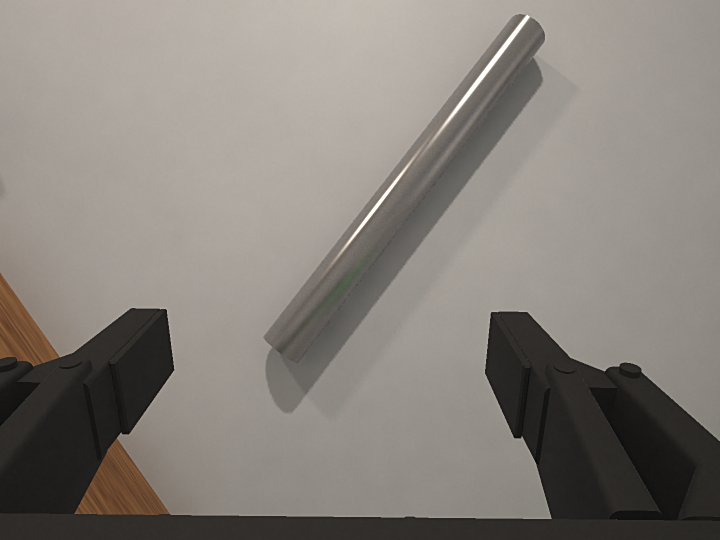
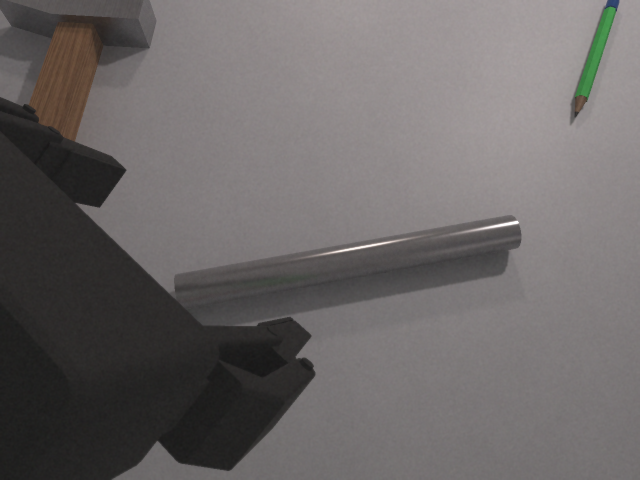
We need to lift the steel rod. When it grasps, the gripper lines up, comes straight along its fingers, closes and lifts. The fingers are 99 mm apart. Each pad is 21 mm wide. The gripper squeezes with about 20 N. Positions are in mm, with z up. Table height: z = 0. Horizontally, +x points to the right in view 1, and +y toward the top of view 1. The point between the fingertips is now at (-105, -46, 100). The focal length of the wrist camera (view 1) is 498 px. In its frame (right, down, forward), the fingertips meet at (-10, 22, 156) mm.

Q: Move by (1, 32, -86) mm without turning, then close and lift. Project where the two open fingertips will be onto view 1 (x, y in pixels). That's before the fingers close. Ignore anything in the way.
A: (242, 268) and (443, 270)

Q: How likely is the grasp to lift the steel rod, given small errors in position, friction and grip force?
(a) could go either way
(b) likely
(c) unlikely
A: c

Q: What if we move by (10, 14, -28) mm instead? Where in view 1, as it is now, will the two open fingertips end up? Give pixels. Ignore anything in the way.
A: (226, 299) and (492, 301)

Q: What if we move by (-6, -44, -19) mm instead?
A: (169, 470) and (460, 473)

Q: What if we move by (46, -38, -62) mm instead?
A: (329, 424) and (561, 427)

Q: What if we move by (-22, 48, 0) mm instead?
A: (109, 189) and (415, 191)

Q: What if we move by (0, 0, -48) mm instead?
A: (215, 336) and (457, 338)

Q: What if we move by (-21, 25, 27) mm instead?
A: (55, 247) and (429, 250)

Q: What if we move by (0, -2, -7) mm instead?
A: (179, 345) and (481, 348)

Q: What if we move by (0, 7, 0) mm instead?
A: (172, 318) and (486, 321)
